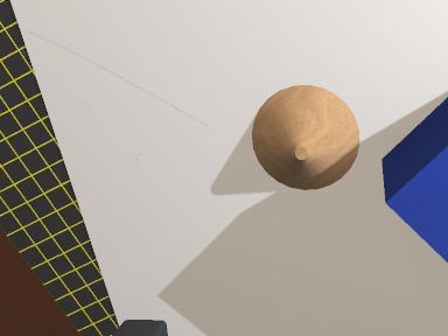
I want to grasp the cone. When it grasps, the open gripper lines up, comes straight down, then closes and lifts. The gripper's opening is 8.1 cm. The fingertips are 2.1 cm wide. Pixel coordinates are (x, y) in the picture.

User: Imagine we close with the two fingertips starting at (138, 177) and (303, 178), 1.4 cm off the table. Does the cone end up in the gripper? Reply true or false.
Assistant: false
